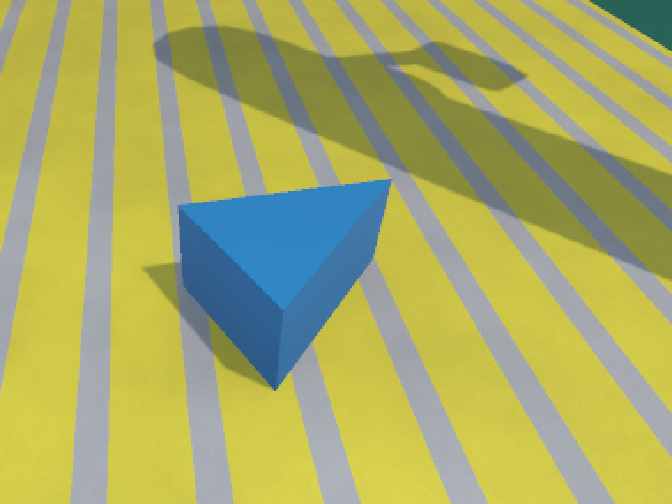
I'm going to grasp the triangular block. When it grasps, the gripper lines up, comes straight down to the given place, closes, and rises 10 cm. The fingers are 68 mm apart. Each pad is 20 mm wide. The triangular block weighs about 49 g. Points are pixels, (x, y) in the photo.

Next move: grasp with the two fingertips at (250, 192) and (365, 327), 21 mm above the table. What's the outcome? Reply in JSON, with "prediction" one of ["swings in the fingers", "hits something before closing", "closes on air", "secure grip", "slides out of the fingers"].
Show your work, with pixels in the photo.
Way in: clear.
The fingers overlap it by 13 mm from their tips.
Width at the pads: 36 mm
Once gripped, the pads press on it about 20° from head-on.
Weight: about 49 g
Center of mass: (282, 268), 6 mm horizontally from the middle of where it's gripped
The pads can hold that.
Answer: {"prediction": "secure grip"}
